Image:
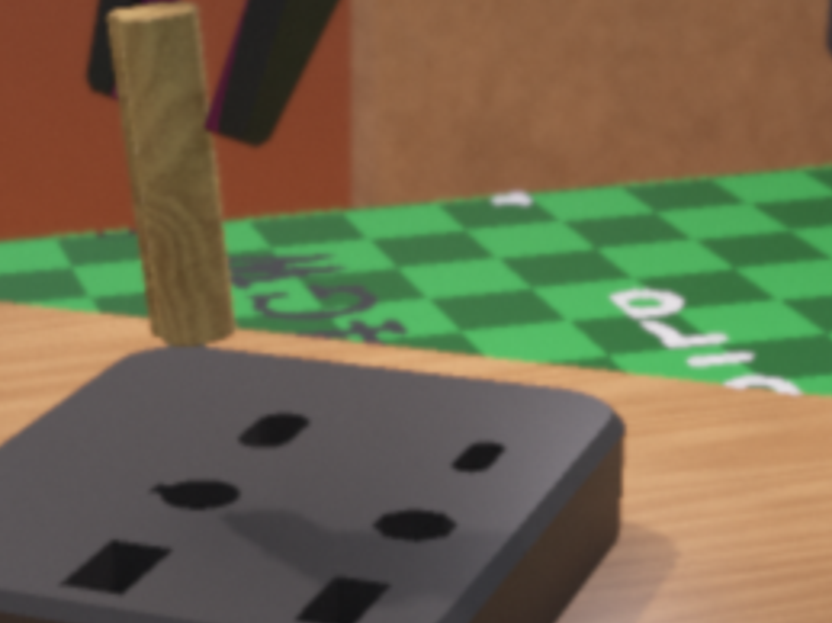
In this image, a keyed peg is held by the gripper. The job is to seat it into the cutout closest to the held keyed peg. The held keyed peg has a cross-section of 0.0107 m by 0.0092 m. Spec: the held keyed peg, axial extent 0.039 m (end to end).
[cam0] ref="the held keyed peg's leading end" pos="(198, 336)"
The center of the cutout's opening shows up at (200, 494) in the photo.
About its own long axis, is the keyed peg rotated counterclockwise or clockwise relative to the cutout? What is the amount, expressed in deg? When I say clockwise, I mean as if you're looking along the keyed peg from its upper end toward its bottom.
clockwise, 7°
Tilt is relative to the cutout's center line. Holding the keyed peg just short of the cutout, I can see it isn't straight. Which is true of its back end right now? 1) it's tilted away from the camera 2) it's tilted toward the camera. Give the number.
1
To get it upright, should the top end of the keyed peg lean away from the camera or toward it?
toward
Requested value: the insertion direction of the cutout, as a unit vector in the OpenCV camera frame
[0.04, 0.89, 0.45]
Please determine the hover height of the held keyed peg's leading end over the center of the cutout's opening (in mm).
20.3 mm
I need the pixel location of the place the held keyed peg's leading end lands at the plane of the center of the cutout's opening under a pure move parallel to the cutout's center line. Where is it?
(202, 491)
